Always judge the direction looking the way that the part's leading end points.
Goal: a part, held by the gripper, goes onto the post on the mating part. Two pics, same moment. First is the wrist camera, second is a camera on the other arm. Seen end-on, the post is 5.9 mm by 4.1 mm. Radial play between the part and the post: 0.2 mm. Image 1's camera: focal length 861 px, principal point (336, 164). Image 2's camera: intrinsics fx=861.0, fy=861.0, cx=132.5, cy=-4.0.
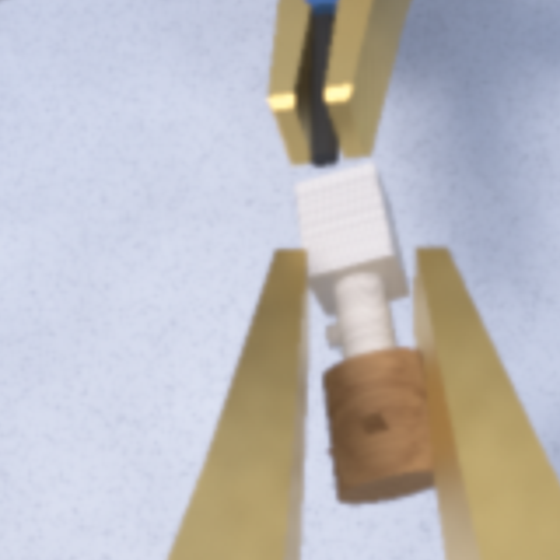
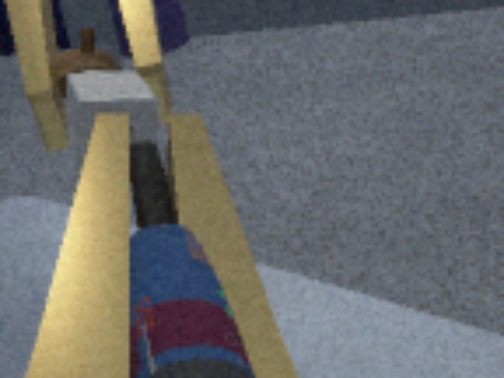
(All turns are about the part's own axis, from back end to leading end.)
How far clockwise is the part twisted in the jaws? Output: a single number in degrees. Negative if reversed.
-15
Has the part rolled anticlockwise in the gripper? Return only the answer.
yes
